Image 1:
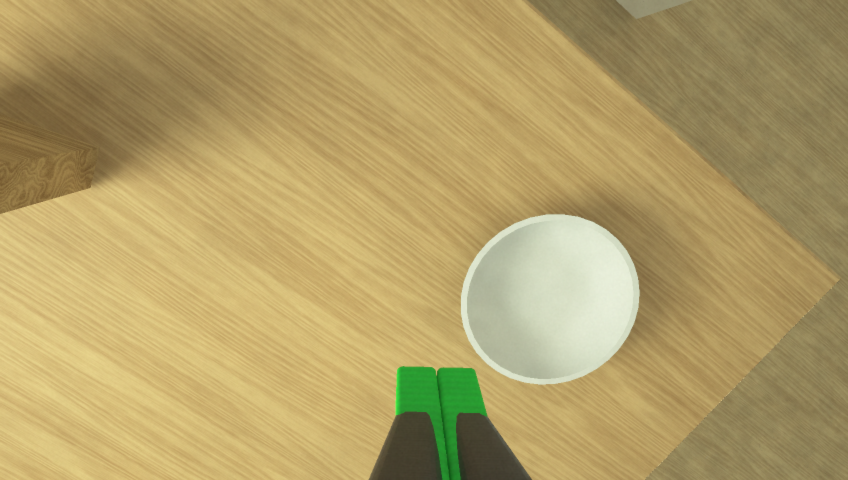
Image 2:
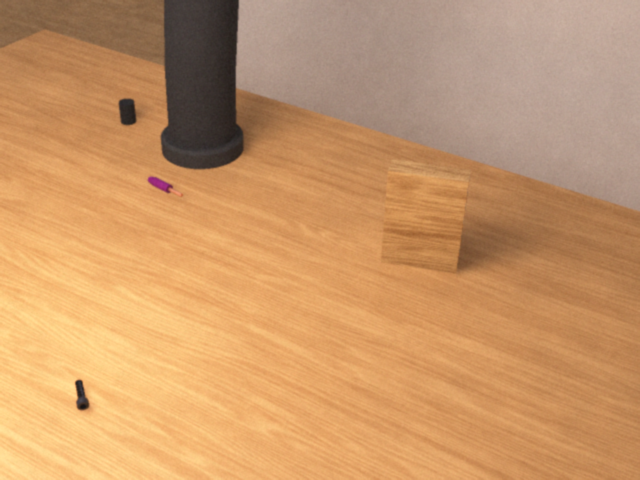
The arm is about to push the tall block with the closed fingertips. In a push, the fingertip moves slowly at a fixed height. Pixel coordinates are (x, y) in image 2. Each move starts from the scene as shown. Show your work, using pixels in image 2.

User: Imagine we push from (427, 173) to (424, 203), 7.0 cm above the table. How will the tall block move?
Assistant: Center of mass: (424, 217)
The push is 7.0 cm up, and the edge of the base is 1.1 cm past the center of mass.
Tipping takes table friction over about 0.2, and most tables have more.
Answer: It starts to tip over.

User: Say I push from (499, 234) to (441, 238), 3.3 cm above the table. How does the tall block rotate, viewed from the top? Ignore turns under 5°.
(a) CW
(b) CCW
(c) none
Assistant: Center of mass: (424, 217)
Looking along the push, its line passes 1.1 cm left of the center of mass.
Pushing on the left turns it clockwise.
Answer: a
